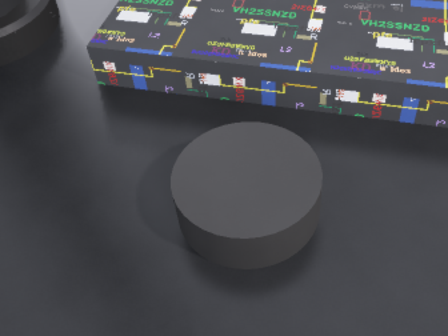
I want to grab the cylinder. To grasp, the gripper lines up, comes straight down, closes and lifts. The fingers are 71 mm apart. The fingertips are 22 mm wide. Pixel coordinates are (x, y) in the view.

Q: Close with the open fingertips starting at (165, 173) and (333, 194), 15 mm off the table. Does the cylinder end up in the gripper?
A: Yes.
